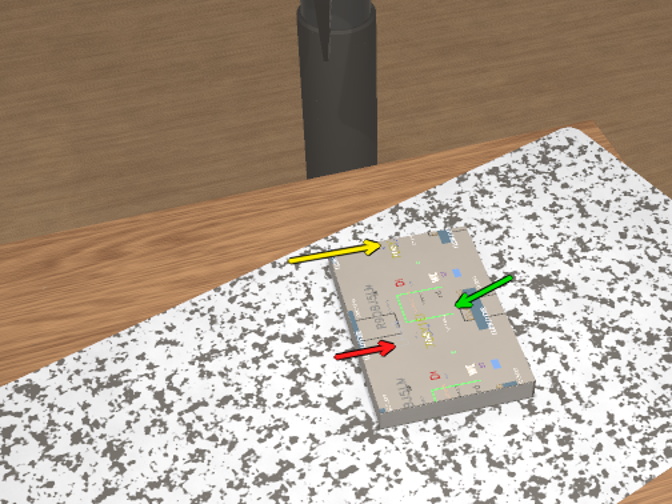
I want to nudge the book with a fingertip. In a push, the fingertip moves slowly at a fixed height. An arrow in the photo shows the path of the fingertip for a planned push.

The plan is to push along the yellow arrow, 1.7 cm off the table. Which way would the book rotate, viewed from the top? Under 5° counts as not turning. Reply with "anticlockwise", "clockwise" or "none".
clockwise
